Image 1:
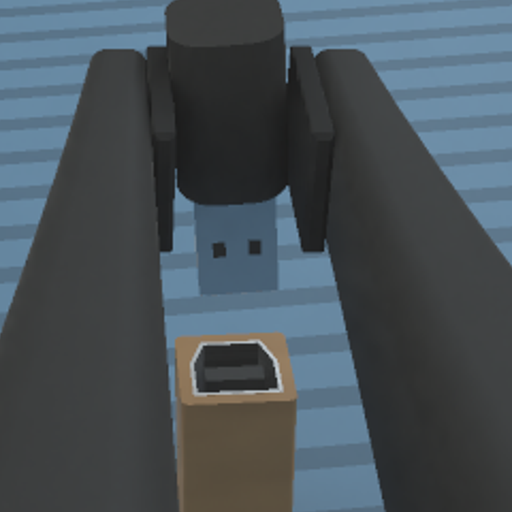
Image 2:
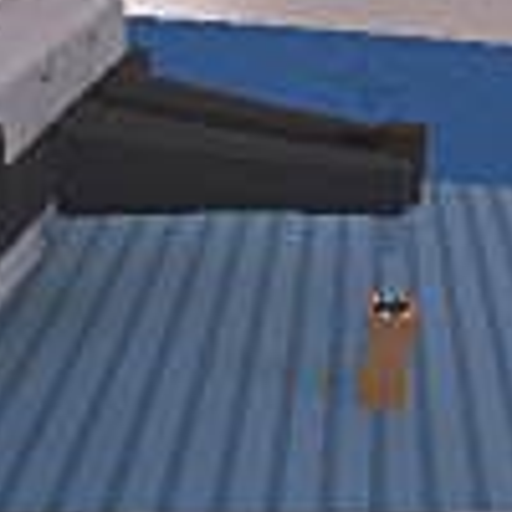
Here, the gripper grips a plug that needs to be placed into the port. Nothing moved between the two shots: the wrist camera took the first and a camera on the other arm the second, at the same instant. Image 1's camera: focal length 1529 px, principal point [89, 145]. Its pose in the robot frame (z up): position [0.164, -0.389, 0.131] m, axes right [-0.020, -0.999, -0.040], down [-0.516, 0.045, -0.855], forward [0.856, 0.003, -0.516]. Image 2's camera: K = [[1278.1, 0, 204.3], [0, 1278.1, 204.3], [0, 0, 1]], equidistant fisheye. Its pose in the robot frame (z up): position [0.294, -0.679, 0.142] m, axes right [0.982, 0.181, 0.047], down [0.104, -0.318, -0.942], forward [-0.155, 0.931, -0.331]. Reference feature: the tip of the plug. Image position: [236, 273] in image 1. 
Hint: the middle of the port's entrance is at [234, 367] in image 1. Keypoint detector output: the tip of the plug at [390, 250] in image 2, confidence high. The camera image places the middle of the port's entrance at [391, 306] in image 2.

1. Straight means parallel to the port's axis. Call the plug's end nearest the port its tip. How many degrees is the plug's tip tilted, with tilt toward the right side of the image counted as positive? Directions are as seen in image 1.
3°

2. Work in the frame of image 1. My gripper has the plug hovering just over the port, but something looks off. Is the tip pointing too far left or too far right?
Too far right.
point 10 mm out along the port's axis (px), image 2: [395, 266]

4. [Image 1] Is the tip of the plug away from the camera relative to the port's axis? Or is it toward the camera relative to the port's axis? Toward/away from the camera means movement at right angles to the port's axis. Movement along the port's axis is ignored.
toward

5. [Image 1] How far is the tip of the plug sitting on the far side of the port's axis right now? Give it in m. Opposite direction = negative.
-0.0016
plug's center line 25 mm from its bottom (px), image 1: [225, 59]
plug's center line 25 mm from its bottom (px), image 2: [401, 145]
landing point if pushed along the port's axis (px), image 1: [234, 377]
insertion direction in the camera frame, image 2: [-0.05, 0.94, 0.33]
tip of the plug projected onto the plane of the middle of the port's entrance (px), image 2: [384, 305]
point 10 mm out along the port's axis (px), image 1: [235, 293]
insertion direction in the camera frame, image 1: [0.04, 0.86, 0.52]

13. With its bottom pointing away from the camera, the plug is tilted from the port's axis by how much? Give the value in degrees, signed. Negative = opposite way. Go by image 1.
0
